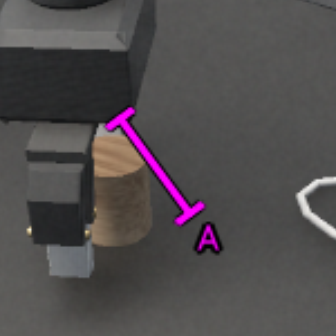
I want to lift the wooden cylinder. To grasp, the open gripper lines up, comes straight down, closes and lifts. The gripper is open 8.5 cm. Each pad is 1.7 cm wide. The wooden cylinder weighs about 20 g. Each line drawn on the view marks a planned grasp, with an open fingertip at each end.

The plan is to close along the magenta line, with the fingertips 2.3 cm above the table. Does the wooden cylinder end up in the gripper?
No
